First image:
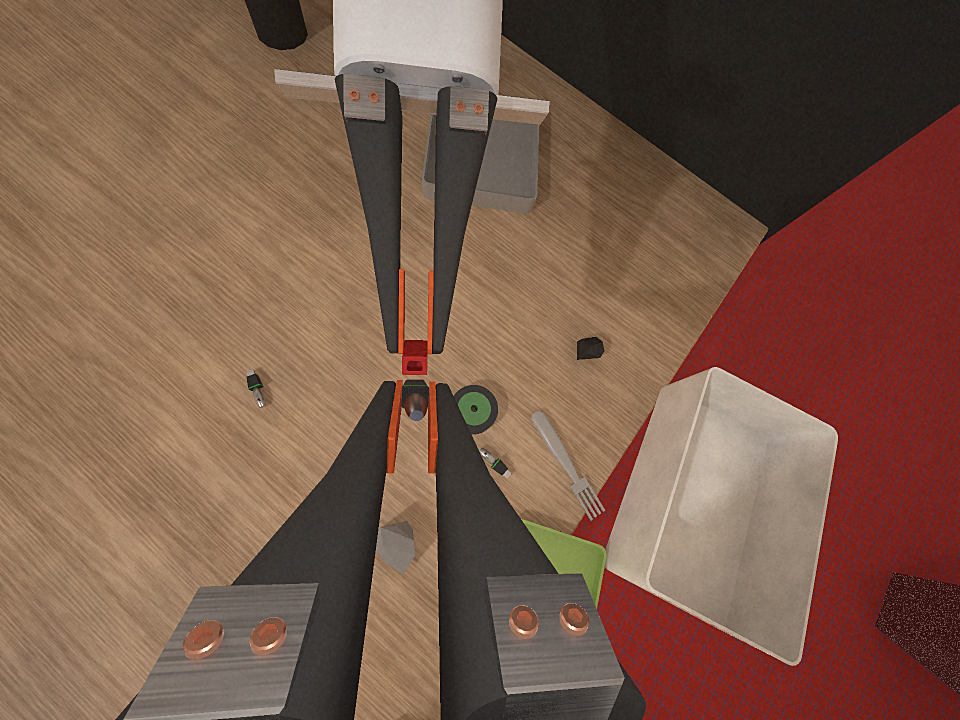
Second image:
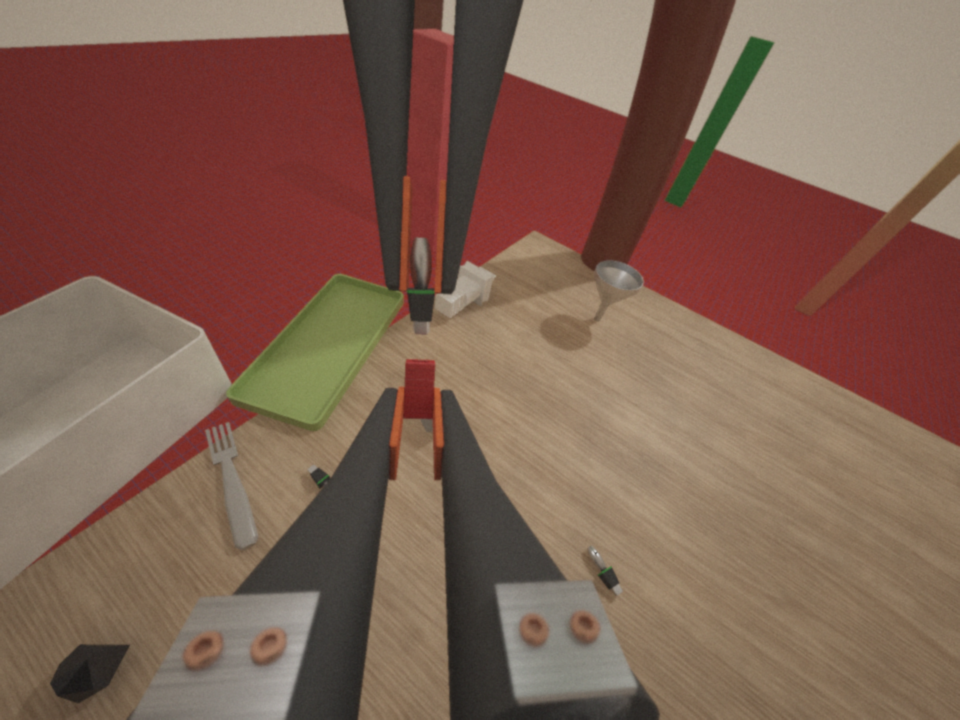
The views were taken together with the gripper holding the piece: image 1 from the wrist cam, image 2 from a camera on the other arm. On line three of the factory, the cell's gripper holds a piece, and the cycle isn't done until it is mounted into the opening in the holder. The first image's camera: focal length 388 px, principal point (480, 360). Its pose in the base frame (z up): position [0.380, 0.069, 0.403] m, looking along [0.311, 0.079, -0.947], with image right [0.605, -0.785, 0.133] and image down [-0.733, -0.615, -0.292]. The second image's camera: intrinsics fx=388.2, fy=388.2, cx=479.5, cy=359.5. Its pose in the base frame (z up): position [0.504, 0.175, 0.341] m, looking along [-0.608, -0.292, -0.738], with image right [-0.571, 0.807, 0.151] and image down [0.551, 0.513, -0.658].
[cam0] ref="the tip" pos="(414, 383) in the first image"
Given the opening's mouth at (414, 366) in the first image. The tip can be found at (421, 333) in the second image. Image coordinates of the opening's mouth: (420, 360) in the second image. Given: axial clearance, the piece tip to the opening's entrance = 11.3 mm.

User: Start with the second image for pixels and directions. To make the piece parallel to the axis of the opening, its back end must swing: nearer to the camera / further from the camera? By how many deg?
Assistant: Further, 8°
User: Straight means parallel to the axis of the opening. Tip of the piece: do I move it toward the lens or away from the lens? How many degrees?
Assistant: Toward the lens, 8°
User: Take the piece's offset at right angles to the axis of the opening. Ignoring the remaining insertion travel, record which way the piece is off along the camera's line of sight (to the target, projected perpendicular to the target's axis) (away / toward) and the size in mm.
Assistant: Away, 4 mm
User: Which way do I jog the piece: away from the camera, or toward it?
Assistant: toward
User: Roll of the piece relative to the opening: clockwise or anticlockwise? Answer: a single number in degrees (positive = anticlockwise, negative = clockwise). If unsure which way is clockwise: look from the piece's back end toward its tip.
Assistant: 0
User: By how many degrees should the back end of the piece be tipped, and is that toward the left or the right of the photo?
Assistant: 3°, toward the right.
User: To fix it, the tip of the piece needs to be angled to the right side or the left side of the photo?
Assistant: It needs to be angled to the left side.
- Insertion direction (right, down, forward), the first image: [-0.13, -0.39, 0.91]
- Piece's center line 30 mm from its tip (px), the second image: (421, 261)
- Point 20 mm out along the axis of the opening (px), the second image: (422, 313)
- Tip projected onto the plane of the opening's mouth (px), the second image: (420, 359)
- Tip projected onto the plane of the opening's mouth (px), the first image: (415, 373)
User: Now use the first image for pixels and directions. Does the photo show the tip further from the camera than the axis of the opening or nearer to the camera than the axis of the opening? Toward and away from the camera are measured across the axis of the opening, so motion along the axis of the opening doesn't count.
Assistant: Further
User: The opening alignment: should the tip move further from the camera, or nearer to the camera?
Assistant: Nearer
